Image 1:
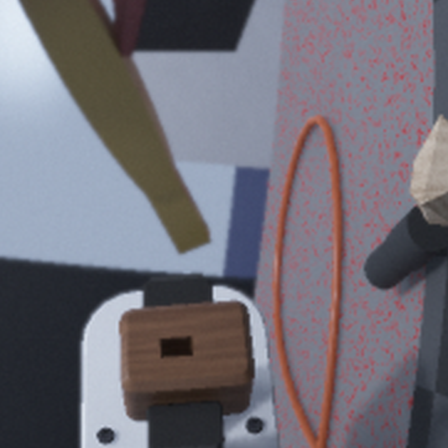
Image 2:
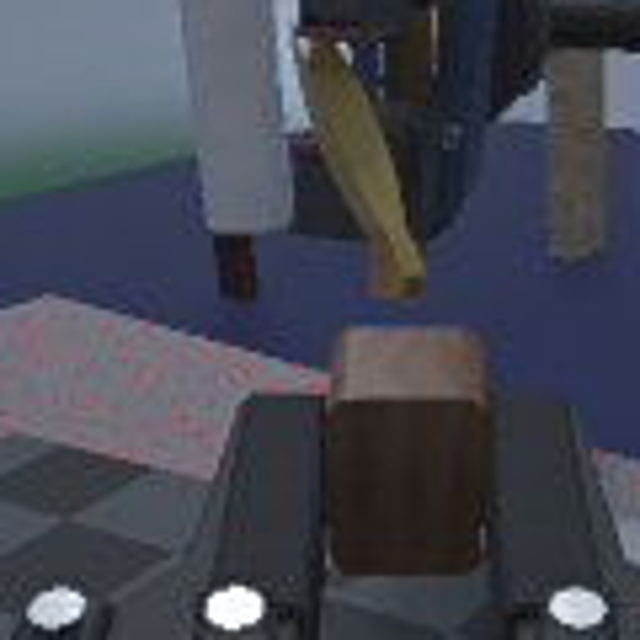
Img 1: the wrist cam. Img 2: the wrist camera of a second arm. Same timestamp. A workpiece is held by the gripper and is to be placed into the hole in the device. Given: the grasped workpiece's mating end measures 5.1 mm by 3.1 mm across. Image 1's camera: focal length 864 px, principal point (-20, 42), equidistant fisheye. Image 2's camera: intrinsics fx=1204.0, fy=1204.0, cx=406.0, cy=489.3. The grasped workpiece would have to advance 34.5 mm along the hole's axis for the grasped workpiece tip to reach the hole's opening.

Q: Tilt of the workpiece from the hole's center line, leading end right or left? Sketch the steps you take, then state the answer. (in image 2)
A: Leading end at (413, 287)
50 mm back along its center line: (317, 61)
If it were straight, that would be at (412, 154)
The difference has a component of 90.5 px left
At about 5.91 px/mm, that's 90.5 / 5.91 = 15.3 mm
Its back end leans asin(15.3 / 50) = 18° that way, so its leading end points right
=> Right
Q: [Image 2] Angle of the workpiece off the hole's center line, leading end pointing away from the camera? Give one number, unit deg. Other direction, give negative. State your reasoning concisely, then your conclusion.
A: Leading end at (413, 287)
50 mm back along its center line: (317, 61)
If it were straight, that would be at (412, 154)
The difference has a component of 106.1 px closer to the camera
At about 5.85 px/mm, that's 106.1 / 5.85 = 18.1 mm
Its back end leans asin(18.1 / 50) = 21° that way, so its leading end points farther from the camera
=> 21
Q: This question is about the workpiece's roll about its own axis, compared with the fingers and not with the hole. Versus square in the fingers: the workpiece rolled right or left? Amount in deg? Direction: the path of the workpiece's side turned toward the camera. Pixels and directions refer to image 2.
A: Left, 9°
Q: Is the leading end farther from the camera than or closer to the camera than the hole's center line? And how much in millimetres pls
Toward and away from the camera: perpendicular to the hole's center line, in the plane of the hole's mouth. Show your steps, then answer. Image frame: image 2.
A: Image 2: leading end at (413, 287), hole at (413, 398)
Image 1: leading end at (194, 242), hole at (176, 347)
Let g be the gap along the axis, d the offset away from image 2's camera, and s the offset to the right in image 2
s ≈ 0.1 mm
In image 2 it looks 15.8 mm out along the axis: 0.54 g - 0.84 d = 15.8
In image 1 it looks 3.2 mm across the axis (right is positive): 1.0 d + 0.01 s = 3.2
Solving: g = 34.2 mm, d = 3.2 mm
=> Farther, 3.2 mm
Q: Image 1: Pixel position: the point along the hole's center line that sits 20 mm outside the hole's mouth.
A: (174, 292)
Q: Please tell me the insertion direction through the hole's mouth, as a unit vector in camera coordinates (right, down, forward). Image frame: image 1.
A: [0.20, 0.71, 0.67]
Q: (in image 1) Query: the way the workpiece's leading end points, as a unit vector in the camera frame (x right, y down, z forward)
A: [0.50, 0.81, 0.30]
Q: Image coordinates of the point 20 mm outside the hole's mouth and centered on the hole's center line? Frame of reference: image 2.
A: (412, 316)
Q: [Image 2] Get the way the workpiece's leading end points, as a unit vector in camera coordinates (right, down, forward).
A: [0.31, 0.82, -0.49]
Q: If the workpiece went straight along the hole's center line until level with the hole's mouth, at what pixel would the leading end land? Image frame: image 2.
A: (414, 421)
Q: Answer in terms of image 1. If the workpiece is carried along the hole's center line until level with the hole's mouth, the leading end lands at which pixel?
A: (194, 346)
